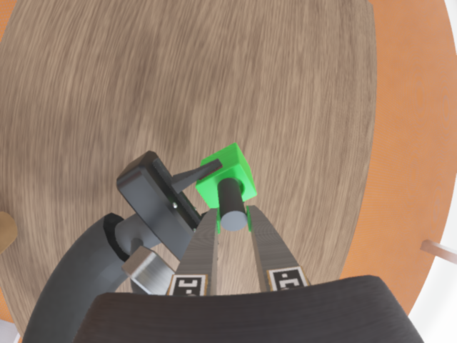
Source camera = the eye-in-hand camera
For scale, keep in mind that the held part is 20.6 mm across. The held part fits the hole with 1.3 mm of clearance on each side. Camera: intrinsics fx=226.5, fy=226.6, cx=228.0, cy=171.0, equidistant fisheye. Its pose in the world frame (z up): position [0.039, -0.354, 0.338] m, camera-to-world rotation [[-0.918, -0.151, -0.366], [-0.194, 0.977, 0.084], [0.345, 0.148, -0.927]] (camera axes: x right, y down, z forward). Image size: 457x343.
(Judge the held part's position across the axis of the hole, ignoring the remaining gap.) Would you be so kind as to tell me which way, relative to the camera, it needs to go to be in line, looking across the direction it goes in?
Away from the camera
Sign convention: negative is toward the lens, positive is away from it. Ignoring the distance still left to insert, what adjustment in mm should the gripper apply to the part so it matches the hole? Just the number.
3.0
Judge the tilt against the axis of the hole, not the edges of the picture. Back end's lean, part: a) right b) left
a
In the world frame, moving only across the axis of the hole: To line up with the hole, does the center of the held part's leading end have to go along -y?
No
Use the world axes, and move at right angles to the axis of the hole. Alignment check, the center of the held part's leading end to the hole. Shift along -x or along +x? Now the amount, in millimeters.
-x, 4.0 mm
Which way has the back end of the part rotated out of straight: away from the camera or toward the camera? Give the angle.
Away from the camera, 6°
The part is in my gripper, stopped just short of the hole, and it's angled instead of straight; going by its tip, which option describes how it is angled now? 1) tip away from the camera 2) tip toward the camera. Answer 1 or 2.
2
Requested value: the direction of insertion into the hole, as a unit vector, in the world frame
[-0.25, -0.32, -0.91]
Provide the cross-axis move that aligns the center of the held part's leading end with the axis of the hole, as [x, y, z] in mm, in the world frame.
[-4.0, 2.0, 0.4]
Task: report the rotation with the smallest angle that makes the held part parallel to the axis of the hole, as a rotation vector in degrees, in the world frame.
[4, 5, -3]
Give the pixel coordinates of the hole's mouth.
(231, 189)
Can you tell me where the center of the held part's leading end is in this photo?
(228, 187)
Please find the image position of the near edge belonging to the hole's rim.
(231, 177)
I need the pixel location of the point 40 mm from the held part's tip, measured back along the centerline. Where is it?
(233, 215)
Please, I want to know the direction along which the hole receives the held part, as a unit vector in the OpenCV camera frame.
[-0.02, -0.41, 0.91]
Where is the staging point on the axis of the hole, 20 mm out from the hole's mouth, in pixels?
(232, 200)
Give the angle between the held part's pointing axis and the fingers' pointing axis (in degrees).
12°
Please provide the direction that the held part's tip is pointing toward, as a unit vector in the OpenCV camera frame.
[-0.10, -0.49, 0.86]
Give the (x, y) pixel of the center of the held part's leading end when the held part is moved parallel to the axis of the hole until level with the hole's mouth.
(228, 186)
